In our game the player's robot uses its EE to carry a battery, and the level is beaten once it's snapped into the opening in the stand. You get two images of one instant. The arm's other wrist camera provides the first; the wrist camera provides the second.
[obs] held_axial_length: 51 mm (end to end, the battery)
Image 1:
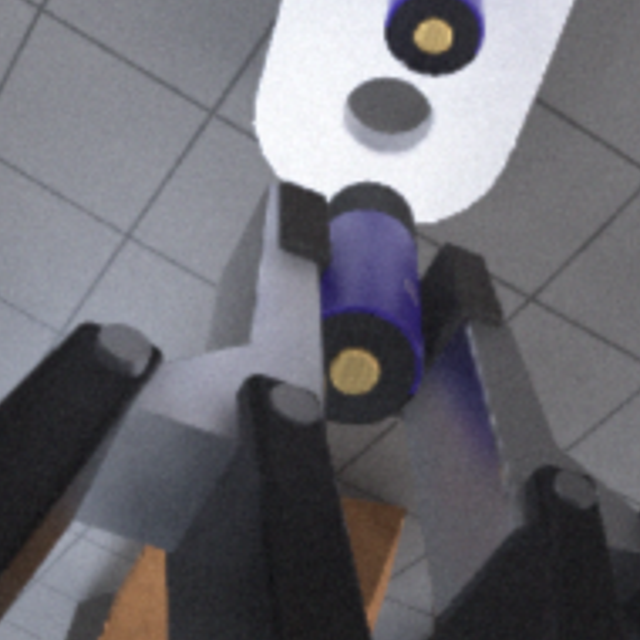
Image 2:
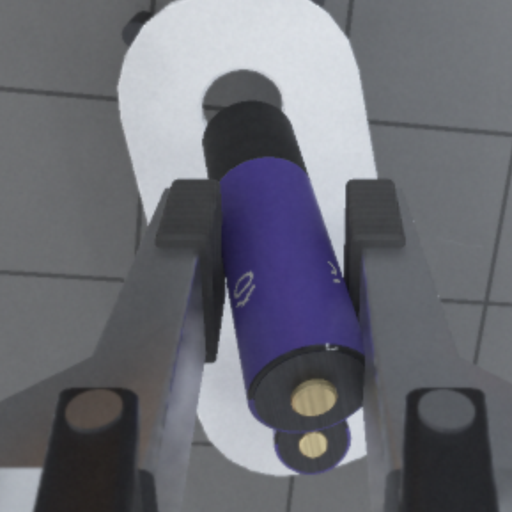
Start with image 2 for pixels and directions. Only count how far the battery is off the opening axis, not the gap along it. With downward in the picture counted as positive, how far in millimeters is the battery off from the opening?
-1.8 mm

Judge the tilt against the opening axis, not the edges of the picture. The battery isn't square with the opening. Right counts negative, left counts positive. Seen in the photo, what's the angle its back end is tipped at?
-5.8°

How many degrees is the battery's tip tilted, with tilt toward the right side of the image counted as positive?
-5.8°

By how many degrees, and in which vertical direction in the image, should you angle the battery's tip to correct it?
19.5° down

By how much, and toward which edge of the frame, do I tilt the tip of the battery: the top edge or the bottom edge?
19.5° toward the bottom edge
